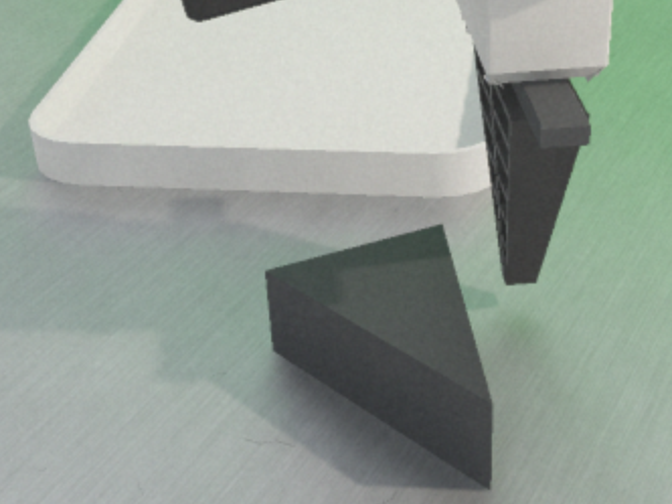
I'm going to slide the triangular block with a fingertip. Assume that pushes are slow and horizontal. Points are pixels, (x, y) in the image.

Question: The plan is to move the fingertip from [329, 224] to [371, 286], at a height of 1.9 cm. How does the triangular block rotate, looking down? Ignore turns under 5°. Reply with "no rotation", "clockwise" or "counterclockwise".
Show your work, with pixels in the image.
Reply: In the image, it goes mostly down.
The center of mass is at [397, 334]. Projected to the push's height, it's at [396, 321].
The push's line passes through the center of mass.
Pushing down, through the center of mass, slides it with almost no turn.
Answer: no rotation
